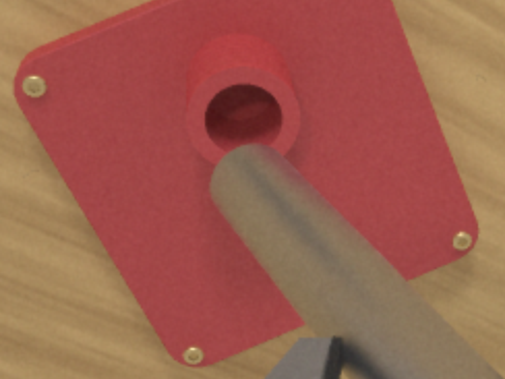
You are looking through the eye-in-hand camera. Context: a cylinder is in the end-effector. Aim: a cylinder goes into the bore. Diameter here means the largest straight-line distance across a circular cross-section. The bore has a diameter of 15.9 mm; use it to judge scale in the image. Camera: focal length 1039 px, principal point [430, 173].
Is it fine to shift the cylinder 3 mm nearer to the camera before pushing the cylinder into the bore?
Not yet. Swing the cylinder's tail end 15.7° to the left, pivoting on its tip. Then make that move, and guide it straight in.
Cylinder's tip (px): [250, 182]
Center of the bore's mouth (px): [243, 120]
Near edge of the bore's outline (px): [238, 84]
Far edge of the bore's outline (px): [248, 154]
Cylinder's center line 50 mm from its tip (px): [360, 308]
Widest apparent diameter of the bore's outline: 78 px
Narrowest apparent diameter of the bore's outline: 71 px
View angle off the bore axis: 22.2°
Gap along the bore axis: 24 mm
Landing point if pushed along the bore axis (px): [244, 133]
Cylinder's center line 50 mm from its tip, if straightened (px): [270, 330]
